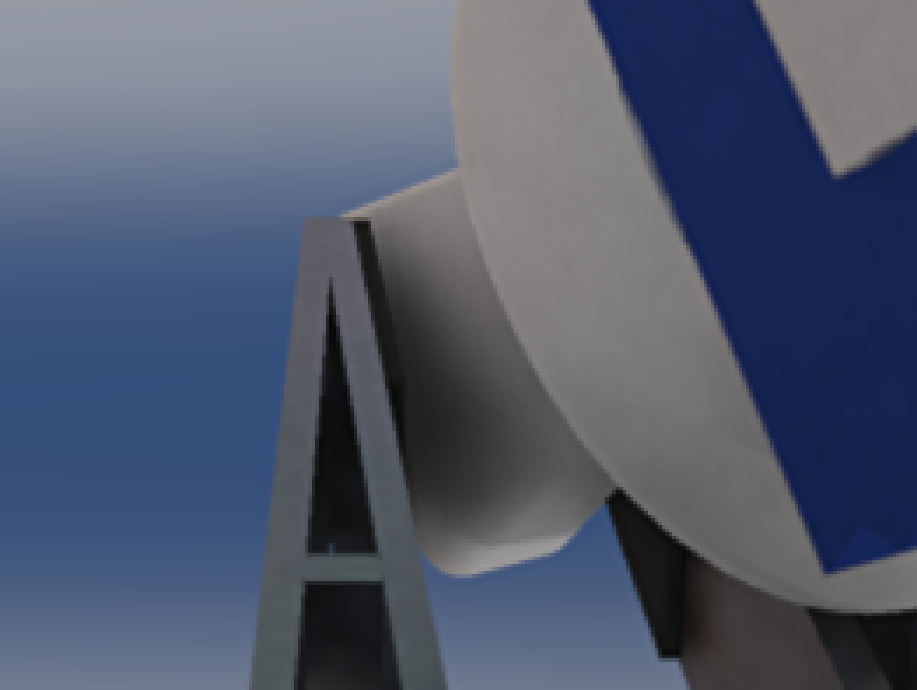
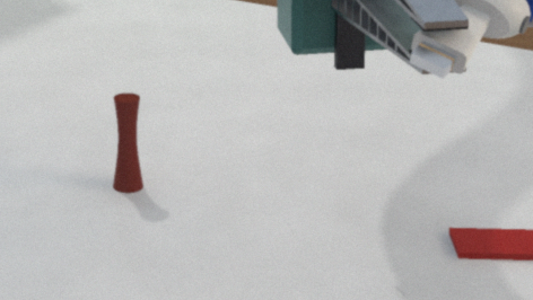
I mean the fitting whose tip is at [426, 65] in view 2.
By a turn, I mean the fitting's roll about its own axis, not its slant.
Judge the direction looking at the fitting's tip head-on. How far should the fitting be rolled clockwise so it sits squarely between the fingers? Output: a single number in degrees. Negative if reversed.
-16
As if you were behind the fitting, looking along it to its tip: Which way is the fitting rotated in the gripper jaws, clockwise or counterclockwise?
Counterclockwise
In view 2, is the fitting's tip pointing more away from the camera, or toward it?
Toward
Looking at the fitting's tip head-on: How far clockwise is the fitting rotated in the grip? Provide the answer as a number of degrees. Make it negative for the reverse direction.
16
